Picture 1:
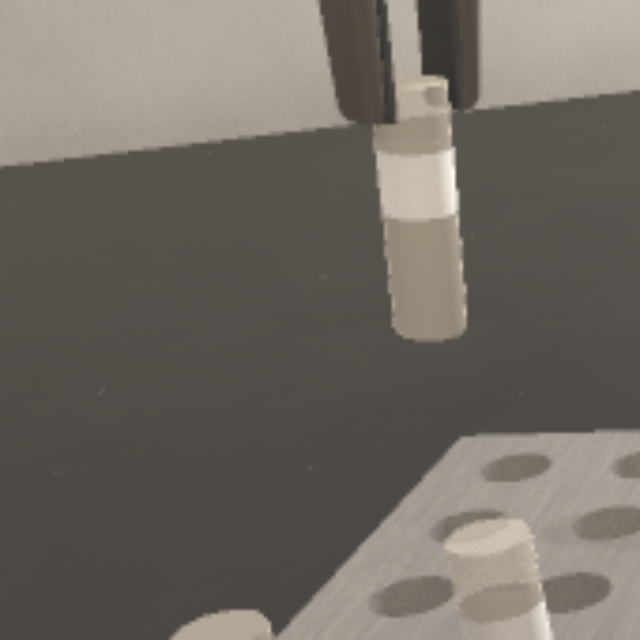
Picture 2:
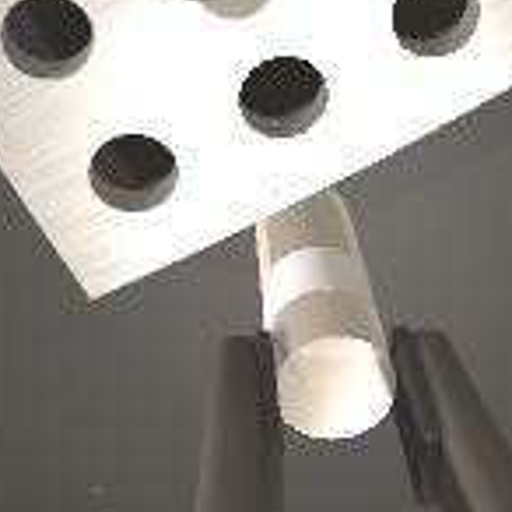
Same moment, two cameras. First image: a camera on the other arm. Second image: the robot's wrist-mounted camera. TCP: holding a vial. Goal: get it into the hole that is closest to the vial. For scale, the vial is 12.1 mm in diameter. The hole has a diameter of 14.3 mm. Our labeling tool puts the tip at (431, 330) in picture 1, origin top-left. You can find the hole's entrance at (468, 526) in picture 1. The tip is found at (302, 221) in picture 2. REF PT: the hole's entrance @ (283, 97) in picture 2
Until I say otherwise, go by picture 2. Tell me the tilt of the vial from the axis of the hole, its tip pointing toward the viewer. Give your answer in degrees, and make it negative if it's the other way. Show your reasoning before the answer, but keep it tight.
If it were straight, the vial would be seen about 31° from end-on
It's seen about 24° from end-on
Its rear end leans 31 - 24 = 7° toward the viewer, so its tip points away from the viewer
Answer: -7
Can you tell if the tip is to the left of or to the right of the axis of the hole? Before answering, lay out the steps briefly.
Tip at (302, 221), hole at (283, 97)
Gap along the axis ≈ 37.0 mm
Pushed straight in, it lands at (273, 105)
Its miss has a component of 12.2 px to the left
Scale that way ≈ 6.44 px/mm
Offset = 12.2 / 6.44 = 1.9 mm
Answer: left
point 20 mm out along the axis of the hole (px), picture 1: (447, 425)
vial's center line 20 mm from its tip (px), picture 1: (420, 218)
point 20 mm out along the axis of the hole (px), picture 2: (299, 154)
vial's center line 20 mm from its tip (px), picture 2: (315, 289)
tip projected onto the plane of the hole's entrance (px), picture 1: (471, 521)
